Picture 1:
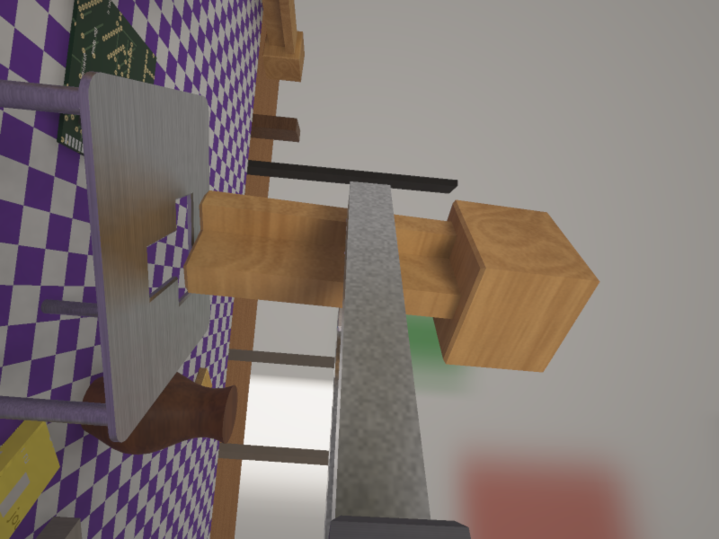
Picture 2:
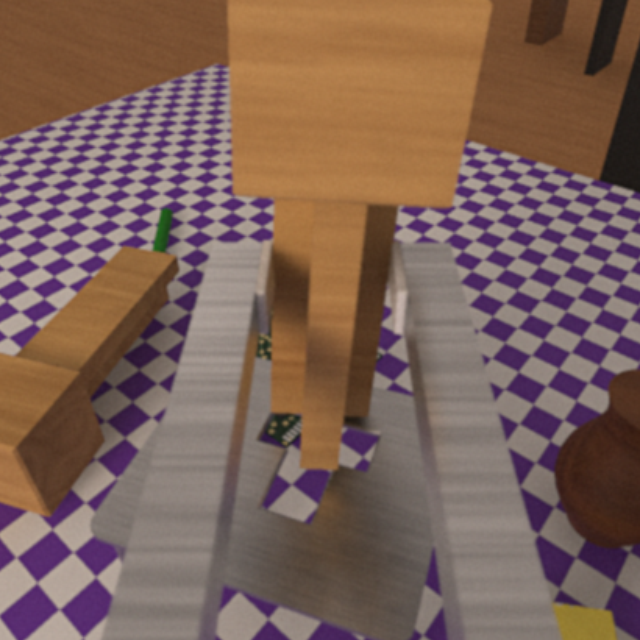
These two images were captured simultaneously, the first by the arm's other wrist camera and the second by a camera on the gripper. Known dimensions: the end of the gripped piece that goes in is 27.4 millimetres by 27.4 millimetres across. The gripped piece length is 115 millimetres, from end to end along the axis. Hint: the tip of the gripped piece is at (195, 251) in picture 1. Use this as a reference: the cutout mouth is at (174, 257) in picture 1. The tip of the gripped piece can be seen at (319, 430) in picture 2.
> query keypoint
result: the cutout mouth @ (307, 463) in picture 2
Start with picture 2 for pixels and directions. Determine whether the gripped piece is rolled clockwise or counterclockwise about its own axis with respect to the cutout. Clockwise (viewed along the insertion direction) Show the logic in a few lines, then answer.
Across its tip, its midline runs from (273, 428) to (364, 432)
Matched to the cutout, that would run from (277, 417) to (362, 444)
So it's rolled about 19° counterclockwise
Final answer: Counterclockwise
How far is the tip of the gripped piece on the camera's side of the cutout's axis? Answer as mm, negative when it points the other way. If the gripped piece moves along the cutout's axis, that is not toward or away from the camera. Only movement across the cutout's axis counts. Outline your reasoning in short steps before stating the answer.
Picture 2: tip at (319, 430), cutout at (307, 463)
Picture 1: tip at (195, 251), cutout at (174, 257)
Let g be the gap along the axis, d the offset away from picture 2's camera, and s the offset to the right in picture 2
s ≈ 3.6 mm
In picture 2 it looks 8.3 mm out along the axis: 0.58 g + 0.81 d - 0.01 s = 8.3
In picture 1 it looks 5.9 mm out along the axis: 0.93 g + 0.27 d + 0.23 s = 5.9
Solving: g = 3.1 mm, d = 8.1 mm
Final answer: -8.1
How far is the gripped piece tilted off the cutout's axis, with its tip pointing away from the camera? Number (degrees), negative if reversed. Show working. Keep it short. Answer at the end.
Tip at (319, 430)
50 mm back along its center line: (331, 281)
If it were straight, that would be at (314, 288)
The difference has a component of 7.5 px farther from the camera
At about 2.75 px/mm, that's 7.5 / 2.75 = 2.7 mm
Its tail end leans asin(2.7 / 50) = 3° that way, so its tip points closer to the camera
Final answer: -3
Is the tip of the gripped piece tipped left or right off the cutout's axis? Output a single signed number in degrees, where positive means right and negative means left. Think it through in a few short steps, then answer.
Tip at (319, 430)
50 mm back along its center line: (331, 281)
If it were straight, that would be at (314, 288)
The difference has a component of 17.0 px right
At about 4.42 px/mm, that's 17.0 / 4.42 = 3.8 mm
Its tail end leans asin(3.8 / 50) = 4° that way, so its tip points left
Final answer: -4
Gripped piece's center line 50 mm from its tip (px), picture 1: (358, 269)
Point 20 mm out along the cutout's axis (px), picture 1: (245, 263)
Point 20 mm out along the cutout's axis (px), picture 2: (304, 414)
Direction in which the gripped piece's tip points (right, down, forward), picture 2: [-0.07, 0.83, 0.56]
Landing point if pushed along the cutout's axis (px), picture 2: (319, 438)
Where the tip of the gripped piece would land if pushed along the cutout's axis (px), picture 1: (185, 250)
